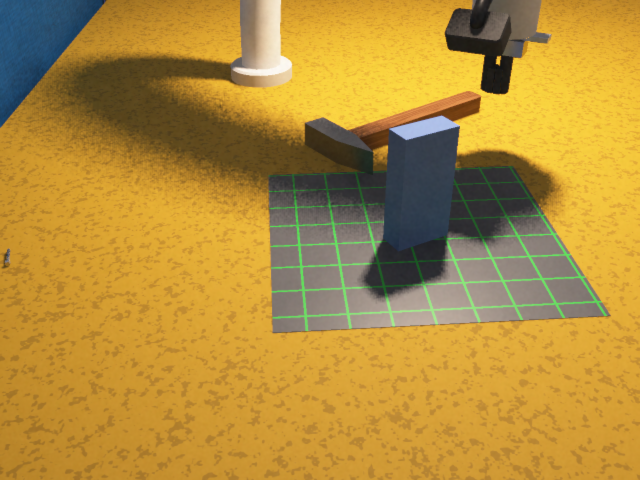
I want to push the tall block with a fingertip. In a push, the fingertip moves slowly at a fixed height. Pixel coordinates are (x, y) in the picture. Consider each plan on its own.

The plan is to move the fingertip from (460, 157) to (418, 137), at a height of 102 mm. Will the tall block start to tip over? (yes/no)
yes

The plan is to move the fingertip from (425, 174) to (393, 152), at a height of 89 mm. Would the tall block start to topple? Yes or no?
Yes
